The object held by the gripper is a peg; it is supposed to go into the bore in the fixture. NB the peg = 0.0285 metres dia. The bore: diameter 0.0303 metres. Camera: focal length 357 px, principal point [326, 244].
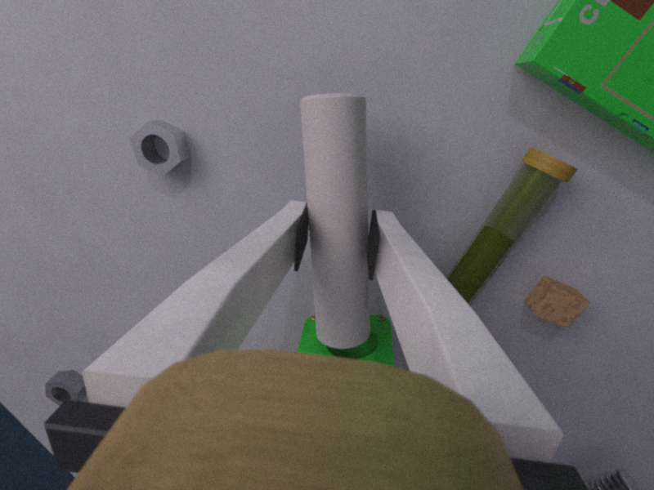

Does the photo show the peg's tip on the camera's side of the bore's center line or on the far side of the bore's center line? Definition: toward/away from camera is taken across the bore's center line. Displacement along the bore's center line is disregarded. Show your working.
Leading end at [343, 335], bore at [351, 341]
Gap along the axis ≈ 12.9 mm
Pushed straight in, it lands at [344, 354]
Its miss has a component of 12.6 px towards the camera
Scale that way ≈ 1.17 px/mm
Offset = 12.6 / 1.17 = 10.8 mm
Final answer: camera's side
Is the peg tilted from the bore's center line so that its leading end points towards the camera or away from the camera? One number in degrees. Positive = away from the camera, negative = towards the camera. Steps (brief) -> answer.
If it were straight, the peg would be seen about 52° from end-on
It's seen about 57° from end-on
Its rear end leans 57 - 52 = 5° away from the camera, so its leading end points towards the camera
Final answer: -5
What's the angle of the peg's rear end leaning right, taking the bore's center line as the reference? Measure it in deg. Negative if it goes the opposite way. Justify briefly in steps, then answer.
Leading end at [343, 335]
50 mm back along its center line: [339, 247]
If it were straight, that would be at [338, 250]
The difference has a component of 1.3 px right
At about 2.05 px/mm, that's 1.3 / 2.05 = 0.6 mm
Its rear end leans asin(0.6 / 50) = 1° that way, so its leading end points left
Final answer: 1
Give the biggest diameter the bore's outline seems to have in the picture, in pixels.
52 px
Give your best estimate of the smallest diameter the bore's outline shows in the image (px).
34 px
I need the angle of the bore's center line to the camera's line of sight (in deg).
51 degrees
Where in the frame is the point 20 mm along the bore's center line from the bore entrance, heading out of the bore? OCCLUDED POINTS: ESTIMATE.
[350, 312]
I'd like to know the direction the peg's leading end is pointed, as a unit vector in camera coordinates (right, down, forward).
[0.05, 0.95, 0.31]
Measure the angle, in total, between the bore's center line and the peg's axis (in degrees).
5 degrees
